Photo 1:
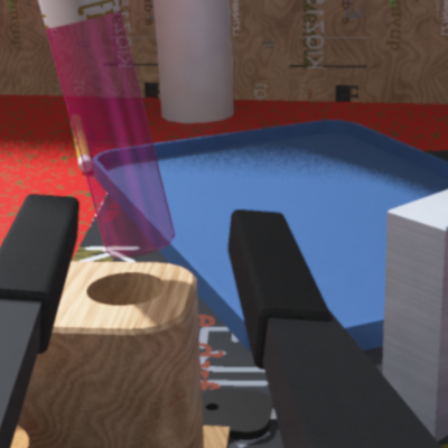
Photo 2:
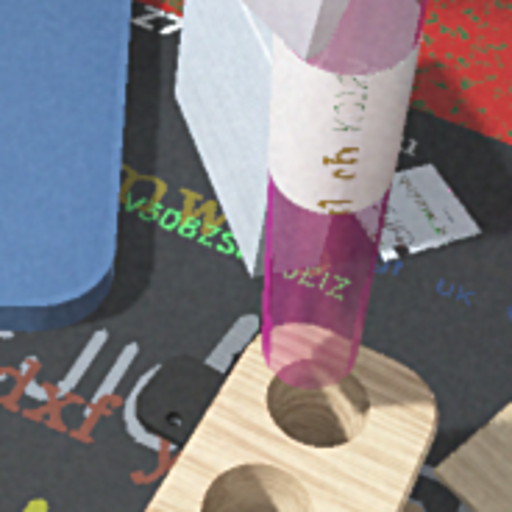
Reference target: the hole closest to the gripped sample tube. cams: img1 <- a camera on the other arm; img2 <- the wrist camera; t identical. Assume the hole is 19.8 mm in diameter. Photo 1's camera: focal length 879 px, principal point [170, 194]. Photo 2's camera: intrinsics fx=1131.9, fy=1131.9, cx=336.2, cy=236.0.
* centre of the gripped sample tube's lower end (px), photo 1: [141, 245]
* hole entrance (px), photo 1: [125, 288]
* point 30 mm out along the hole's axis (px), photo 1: [117, 173]
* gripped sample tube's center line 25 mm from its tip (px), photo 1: [117, 150]
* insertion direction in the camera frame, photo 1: [0.05, 0.94, 0.32]
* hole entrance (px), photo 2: [318, 401]
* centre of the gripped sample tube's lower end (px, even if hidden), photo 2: [310, 347]
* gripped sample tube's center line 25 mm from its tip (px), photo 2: [318, 278]
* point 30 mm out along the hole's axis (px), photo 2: [349, 303]
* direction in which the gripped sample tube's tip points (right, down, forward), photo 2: [-0.07, 0.54, 0.84]
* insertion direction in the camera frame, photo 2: [-0.18, 0.66, 0.73]
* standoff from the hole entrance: 0.0095 m
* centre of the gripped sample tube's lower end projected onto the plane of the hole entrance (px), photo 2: [301, 376]
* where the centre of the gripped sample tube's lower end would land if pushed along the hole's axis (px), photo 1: [143, 280]
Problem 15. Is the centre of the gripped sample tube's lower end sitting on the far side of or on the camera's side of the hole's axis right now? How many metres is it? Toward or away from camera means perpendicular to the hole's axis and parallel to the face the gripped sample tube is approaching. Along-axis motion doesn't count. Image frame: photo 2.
0.0045 m to the far side
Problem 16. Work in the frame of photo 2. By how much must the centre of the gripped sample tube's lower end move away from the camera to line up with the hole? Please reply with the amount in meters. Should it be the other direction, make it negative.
-0.0045
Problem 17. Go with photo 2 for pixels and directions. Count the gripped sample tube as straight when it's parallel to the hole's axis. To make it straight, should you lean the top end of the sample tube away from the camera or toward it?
away
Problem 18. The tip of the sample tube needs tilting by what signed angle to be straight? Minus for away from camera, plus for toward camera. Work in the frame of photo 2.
+10°
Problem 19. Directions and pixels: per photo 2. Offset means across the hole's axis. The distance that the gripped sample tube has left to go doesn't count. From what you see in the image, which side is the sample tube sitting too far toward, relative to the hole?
The left
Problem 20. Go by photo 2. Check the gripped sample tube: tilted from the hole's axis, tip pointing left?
no
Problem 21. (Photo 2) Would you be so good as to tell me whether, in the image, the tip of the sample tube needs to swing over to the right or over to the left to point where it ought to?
It needs to swing 4° over to the left.
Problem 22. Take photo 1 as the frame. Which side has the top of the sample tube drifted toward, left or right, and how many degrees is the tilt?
Left, 10°
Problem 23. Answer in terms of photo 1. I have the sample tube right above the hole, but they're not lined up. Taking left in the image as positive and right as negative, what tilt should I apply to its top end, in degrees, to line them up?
-10°
